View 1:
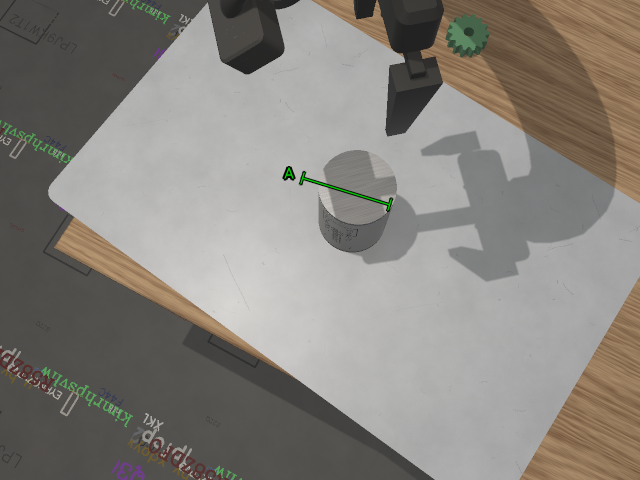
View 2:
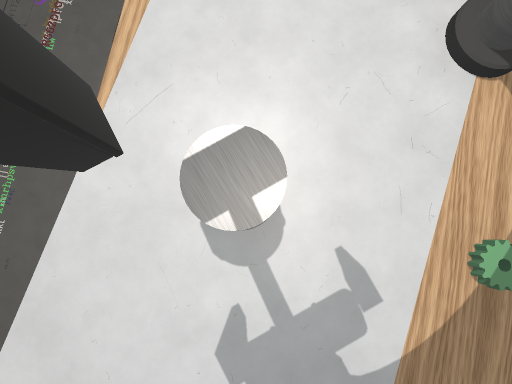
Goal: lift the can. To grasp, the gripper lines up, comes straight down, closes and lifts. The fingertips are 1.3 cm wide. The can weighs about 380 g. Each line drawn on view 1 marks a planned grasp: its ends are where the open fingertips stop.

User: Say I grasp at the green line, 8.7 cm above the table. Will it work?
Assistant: No

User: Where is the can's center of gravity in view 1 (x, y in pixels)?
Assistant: (354, 204)
